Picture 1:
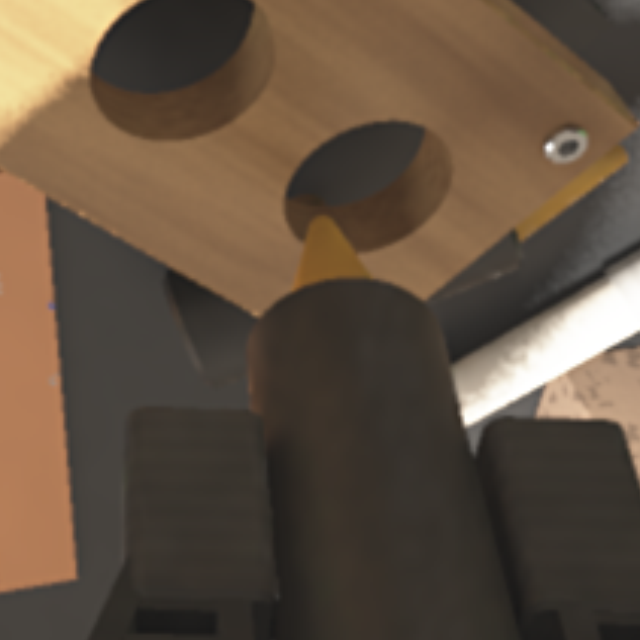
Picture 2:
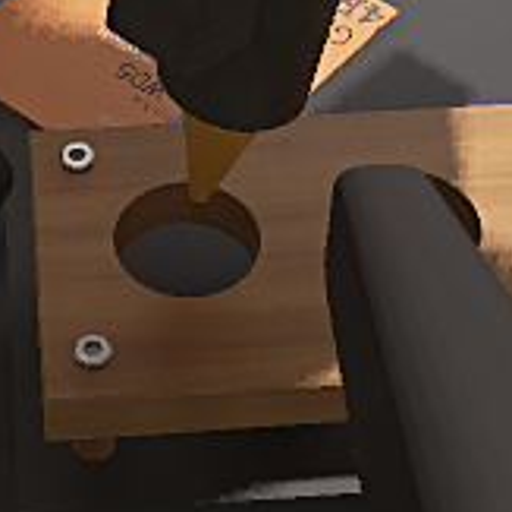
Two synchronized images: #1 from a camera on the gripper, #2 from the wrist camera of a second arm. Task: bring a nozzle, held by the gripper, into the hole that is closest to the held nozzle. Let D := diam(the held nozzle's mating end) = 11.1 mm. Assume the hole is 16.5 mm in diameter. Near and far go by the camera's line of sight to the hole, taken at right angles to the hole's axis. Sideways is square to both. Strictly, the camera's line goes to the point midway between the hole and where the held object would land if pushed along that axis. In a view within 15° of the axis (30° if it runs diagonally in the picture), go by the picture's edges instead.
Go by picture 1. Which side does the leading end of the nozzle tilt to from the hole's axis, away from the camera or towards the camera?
Away

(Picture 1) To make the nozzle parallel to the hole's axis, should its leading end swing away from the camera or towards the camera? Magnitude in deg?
8 deg towards

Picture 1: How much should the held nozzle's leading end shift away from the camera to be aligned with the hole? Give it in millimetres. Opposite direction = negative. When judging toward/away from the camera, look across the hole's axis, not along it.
0

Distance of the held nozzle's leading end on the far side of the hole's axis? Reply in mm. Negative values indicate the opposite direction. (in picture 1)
0

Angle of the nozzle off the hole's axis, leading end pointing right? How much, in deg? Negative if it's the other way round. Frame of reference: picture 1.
9

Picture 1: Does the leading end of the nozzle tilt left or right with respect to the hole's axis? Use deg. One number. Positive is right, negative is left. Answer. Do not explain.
9

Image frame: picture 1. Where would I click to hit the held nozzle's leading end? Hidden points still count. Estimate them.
(321, 225)

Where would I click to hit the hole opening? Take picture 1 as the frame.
(368, 190)

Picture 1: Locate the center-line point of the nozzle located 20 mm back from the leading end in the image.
(347, 372)

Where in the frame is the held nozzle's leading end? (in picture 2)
(198, 195)

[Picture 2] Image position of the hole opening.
(187, 238)

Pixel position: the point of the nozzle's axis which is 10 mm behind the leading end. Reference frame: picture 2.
(217, 130)

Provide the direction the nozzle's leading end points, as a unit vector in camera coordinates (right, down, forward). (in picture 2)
[-0.20, 0.73, 0.65]

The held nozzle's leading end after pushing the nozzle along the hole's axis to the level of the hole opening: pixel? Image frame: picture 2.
(198, 203)

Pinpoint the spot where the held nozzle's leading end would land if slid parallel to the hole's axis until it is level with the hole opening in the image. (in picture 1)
(317, 216)

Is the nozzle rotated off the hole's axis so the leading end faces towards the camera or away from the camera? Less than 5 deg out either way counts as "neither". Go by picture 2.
Towards

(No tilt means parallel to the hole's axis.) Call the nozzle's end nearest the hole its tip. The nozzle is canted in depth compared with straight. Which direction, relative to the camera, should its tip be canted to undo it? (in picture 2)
Away from the camera
